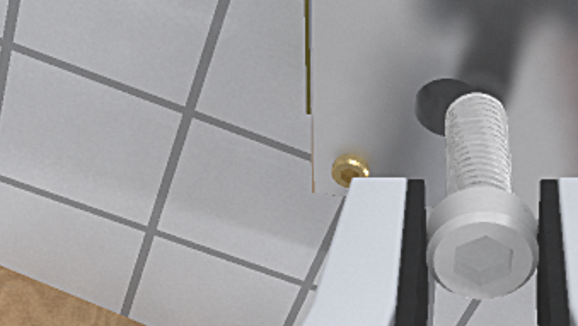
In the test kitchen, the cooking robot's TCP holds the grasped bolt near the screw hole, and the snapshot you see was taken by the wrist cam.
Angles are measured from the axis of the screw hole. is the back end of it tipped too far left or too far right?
right
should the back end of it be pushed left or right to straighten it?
left
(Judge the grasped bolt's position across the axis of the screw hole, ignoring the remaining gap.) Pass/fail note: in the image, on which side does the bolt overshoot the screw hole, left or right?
Right
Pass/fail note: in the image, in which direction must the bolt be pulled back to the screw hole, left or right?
Left
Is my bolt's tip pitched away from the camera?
Yes.
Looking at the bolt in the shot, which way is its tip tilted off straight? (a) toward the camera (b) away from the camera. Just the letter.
b
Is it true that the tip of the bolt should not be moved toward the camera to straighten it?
No
